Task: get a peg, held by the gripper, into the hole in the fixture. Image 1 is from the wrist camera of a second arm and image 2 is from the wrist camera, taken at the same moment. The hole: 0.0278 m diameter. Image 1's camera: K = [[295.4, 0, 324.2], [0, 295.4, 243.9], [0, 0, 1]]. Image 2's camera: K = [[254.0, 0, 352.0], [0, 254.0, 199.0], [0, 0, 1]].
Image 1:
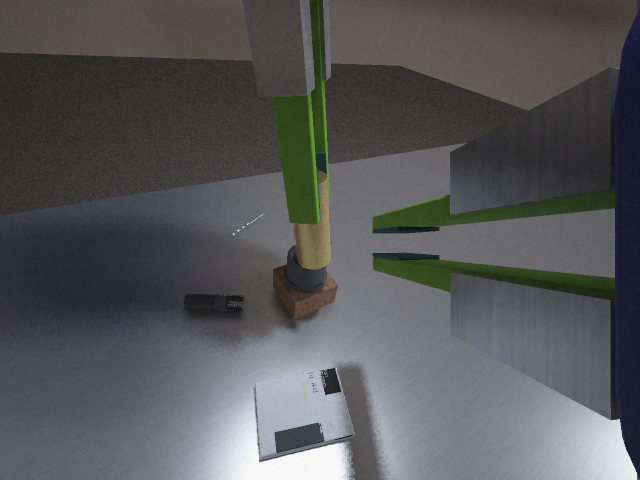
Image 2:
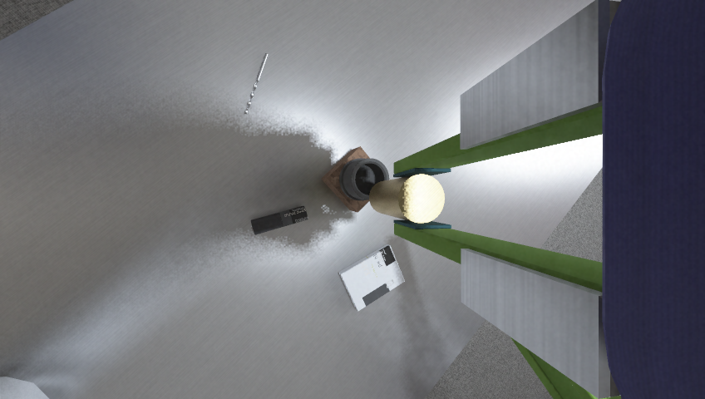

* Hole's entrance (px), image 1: [307, 255]
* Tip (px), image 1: [314, 258]
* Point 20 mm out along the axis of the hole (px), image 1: [309, 238]
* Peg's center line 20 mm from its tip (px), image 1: [312, 238]
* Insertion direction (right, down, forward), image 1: [-0.12, 0.76, 0.64]
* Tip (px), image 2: [385, 197]
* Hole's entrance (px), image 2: [370, 179]
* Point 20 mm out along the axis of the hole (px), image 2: [381, 178]
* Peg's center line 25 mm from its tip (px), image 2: [394, 197]
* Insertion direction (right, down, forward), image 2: [-0.34, -0.06, 0.94]
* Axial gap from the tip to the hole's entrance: 12.4 mm
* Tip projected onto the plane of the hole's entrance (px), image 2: [378, 196]
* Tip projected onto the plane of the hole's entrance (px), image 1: [312, 269]
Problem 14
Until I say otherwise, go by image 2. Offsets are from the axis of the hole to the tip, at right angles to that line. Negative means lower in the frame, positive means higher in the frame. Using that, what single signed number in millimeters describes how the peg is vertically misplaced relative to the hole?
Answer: -14.9 mm
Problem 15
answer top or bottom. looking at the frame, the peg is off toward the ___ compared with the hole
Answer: bottom
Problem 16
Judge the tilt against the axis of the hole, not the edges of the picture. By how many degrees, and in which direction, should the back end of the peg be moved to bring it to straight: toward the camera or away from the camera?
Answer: 10°, away from the camera
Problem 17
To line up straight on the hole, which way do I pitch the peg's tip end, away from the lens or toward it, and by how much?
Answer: Toward the lens, 10°
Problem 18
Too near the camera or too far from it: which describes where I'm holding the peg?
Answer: Too far from it.
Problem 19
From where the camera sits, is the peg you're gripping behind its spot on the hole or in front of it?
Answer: Behind
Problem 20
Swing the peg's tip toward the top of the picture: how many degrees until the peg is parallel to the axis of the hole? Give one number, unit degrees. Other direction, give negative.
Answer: 2
